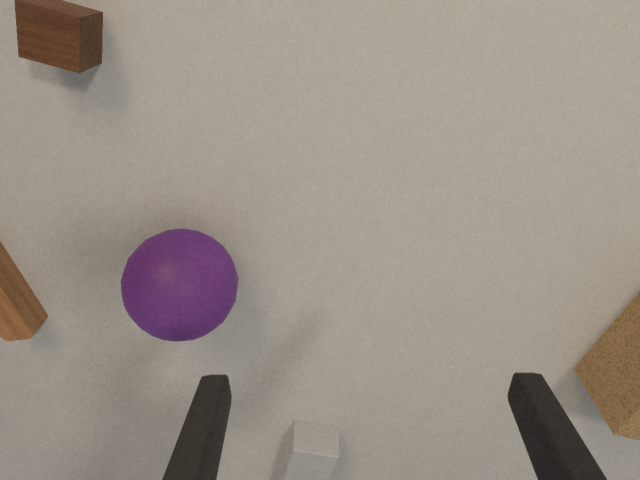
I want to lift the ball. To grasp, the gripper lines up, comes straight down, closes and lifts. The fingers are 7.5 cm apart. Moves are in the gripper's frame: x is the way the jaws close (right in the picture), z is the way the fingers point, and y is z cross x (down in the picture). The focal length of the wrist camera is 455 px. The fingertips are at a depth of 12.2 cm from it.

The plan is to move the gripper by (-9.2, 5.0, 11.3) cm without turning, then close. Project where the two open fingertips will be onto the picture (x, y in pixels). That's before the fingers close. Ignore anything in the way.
(110, 285) and (248, 283)

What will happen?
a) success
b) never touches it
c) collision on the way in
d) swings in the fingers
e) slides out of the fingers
a
